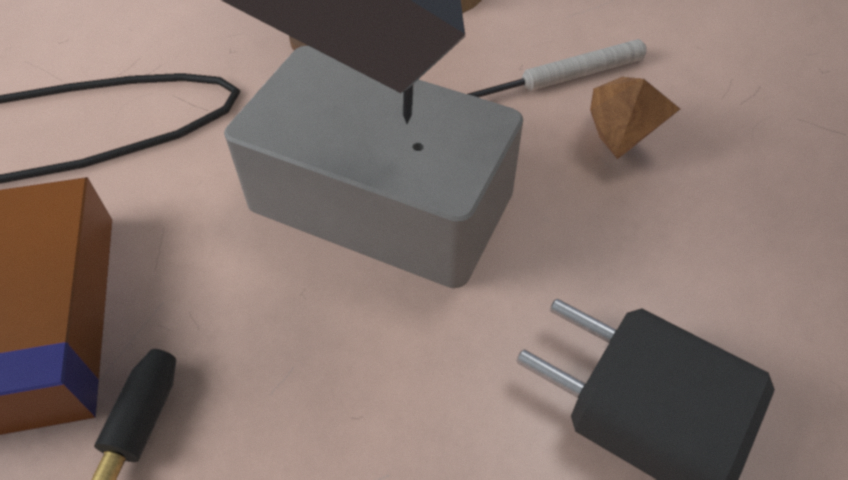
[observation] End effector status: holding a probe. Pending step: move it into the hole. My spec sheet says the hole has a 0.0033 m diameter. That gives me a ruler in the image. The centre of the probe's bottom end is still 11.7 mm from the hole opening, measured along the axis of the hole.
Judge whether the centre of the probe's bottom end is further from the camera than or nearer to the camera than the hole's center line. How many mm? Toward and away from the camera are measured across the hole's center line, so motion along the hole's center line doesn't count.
Nearer, 2.7 mm
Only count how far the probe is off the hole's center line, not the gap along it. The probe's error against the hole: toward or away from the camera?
Toward
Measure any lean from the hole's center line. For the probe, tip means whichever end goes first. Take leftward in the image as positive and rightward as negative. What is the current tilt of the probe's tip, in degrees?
3.1°
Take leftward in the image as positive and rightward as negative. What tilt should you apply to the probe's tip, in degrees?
-3.1°
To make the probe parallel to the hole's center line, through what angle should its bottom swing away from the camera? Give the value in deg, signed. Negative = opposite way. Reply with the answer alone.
-5.3
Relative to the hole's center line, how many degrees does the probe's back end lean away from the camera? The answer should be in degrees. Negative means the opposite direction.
-5.3
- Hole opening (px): [418, 146]
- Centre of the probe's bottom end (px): [406, 123]
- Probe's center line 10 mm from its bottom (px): [408, 98]
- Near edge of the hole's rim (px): [418, 150]
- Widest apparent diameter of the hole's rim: 11 px
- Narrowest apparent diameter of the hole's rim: 8 px
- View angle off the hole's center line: 44.0°
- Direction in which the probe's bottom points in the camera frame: [-0.05, 0.52, 0.85]
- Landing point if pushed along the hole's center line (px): [408, 153]
